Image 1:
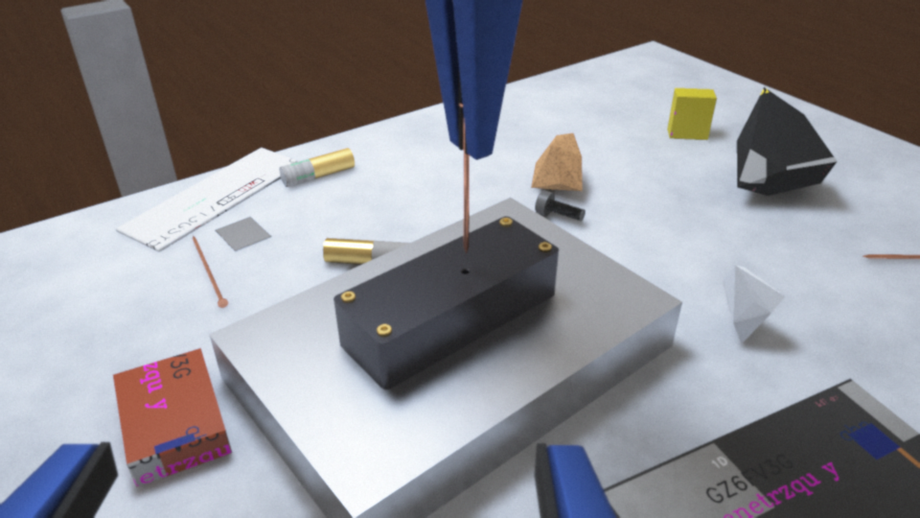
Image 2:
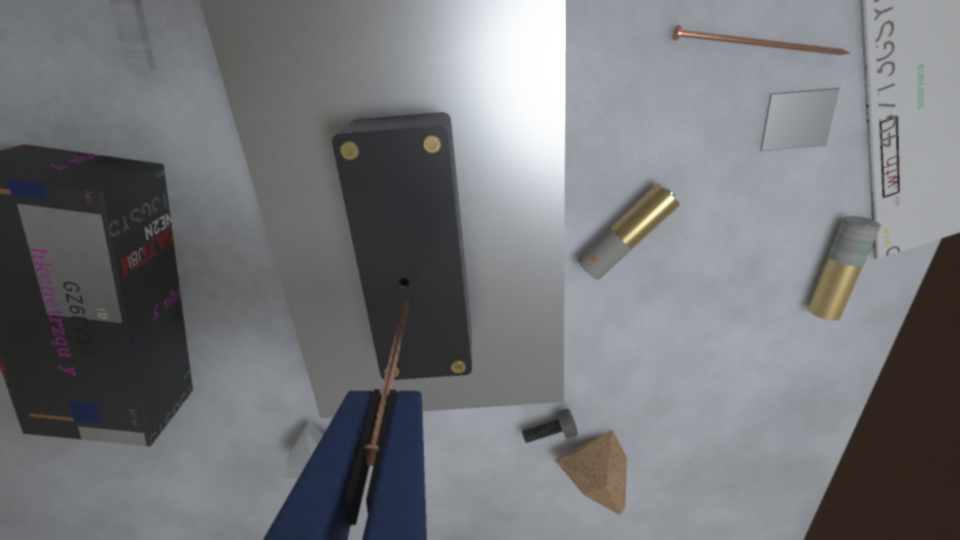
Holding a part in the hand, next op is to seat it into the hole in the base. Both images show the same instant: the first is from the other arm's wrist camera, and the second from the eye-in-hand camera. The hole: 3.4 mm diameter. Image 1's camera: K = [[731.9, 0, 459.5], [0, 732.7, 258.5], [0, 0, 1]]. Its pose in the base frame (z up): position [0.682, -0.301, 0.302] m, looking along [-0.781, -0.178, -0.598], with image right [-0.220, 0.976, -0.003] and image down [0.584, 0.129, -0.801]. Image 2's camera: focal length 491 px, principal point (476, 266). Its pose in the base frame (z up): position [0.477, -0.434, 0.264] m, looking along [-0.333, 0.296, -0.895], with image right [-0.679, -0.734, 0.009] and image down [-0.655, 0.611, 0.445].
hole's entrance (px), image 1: (465, 271)
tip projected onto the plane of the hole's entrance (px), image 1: (466, 267)
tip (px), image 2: (407, 298)
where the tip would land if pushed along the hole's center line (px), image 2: (409, 287)
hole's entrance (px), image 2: (403, 283)
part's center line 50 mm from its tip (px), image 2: (386, 391)
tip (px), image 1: (466, 253)

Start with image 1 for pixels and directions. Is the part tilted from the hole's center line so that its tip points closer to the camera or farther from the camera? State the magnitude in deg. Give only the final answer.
0°
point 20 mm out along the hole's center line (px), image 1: (465, 234)
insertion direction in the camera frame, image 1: [0.00, 0.80, 0.60]
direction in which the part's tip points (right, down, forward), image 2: [-0.01, -0.45, 0.89]
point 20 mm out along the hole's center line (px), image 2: (396, 311)

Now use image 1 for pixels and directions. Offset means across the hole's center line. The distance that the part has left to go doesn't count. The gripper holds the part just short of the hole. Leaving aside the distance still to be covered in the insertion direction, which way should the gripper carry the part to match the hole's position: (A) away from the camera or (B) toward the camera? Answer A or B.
B

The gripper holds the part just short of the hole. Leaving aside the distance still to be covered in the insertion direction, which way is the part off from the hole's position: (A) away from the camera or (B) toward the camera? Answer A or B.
A
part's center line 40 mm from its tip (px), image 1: (466, 174)
